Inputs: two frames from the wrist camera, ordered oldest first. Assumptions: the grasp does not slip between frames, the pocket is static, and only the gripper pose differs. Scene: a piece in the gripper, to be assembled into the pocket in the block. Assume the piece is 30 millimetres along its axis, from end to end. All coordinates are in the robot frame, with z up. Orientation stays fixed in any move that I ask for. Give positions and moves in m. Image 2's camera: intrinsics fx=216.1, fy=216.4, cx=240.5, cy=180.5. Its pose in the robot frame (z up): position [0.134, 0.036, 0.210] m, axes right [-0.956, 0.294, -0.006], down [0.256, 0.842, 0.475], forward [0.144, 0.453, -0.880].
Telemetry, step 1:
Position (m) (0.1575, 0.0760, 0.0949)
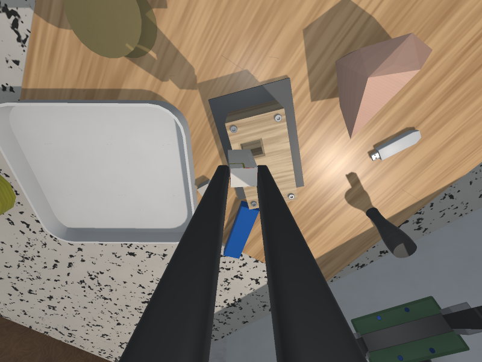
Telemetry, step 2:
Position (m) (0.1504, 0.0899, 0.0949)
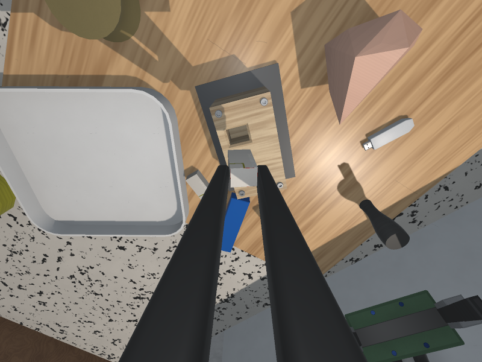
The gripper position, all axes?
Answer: (0.1504, 0.0899, 0.0949)
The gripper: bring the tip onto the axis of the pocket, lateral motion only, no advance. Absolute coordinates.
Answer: (0.1500, 0.0843, 0.0949)
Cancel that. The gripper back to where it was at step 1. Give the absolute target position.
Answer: (0.1575, 0.0760, 0.0949)
